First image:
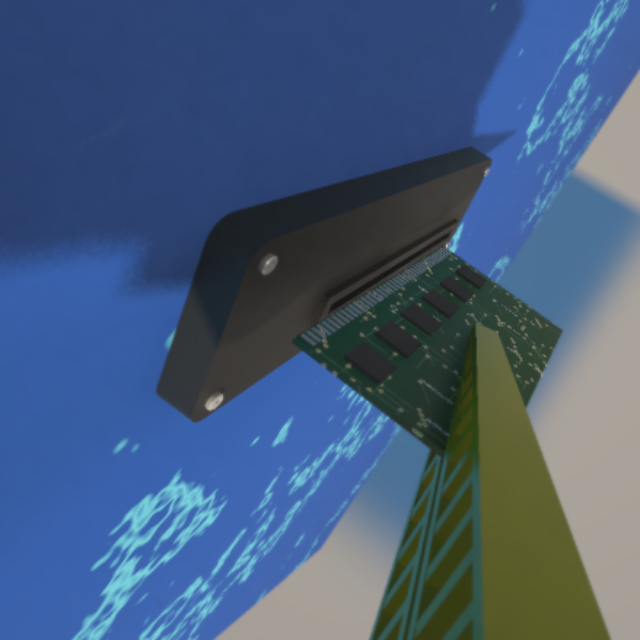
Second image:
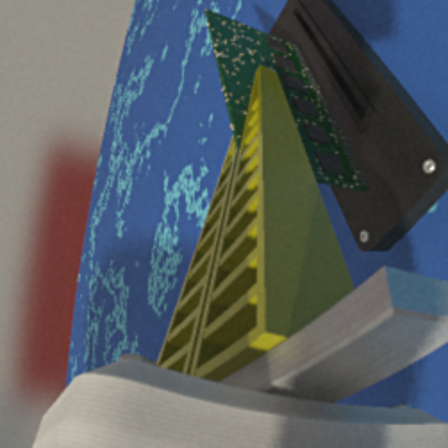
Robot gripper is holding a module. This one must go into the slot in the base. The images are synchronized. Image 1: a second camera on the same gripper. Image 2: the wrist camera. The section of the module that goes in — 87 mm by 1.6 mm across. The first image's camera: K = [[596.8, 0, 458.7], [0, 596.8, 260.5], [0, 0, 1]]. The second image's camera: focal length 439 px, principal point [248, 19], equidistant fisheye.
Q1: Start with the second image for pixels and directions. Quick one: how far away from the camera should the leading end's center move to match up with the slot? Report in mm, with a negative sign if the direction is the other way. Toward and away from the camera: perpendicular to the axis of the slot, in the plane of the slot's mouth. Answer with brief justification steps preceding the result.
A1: The second image: leading end at [326, 106], slot at [323, 53]
The first image: leading end at [386, 282], slot at [402, 263]
Let g be the gap along the axis, d the offset away from the second image's camera, and s the offset downward in the second image
s ≈ 20.7 mm
In the second image it looks -8.3 mm out along the axis: 0.84 g + 0.54 d - 0.03 s = -8.3
In the first image it looks 6.7 mm across the axis (down is positive): -0.8 d - 0.6 s = 6.7
Solving: g = 6.2 mm, d = -23.9 mm
Answer: 23.9

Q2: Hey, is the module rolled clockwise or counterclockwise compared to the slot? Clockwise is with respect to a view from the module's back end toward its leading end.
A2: clockwise

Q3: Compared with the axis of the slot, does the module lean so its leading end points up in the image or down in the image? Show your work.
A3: Leading end at [326, 106]
30 mm back along its center line: [263, 85]
If it were straight, that would be at [261, 88]
The difference has a component of 3.6 px up in the image
At about 2.75 px/mm, that's 3.6 / 2.75 = 1.3 mm
Its back end leans asin(1.3 / 30) = 2° that way, so its leading end points down in the image
Answer: down

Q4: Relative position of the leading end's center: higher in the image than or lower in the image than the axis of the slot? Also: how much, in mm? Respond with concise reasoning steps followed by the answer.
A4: Leading end at [326, 106], slot at [323, 53]
Gap along the axis ≈ 6.3 mm
Pushed straight in, it lands at [338, 109]
Its miss has a component of 48.6 px down in the image
Scale that way ≈ 2.35 px/mm
Offset = 48.6 / 2.35 = 20.7 mm
Answer: 20.7 mm lower

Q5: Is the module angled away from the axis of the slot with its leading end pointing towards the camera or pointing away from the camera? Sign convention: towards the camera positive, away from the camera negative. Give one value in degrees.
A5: -1

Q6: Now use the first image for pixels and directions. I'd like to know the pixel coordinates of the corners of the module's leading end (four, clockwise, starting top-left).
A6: [300, 333], [441, 247], [439, 250], [297, 338]

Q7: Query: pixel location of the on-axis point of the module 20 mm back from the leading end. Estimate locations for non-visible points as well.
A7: [445, 325]

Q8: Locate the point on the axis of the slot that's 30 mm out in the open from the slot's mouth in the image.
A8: [480, 314]

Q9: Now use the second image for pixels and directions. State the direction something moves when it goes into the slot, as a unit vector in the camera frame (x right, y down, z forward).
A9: [0.87, 0.31, 0.38]

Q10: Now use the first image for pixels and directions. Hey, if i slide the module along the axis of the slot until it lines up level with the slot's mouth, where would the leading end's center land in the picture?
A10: [367, 269]

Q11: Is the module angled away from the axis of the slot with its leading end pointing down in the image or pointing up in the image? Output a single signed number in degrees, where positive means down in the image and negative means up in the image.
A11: -3

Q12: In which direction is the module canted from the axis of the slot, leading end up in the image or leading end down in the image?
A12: up
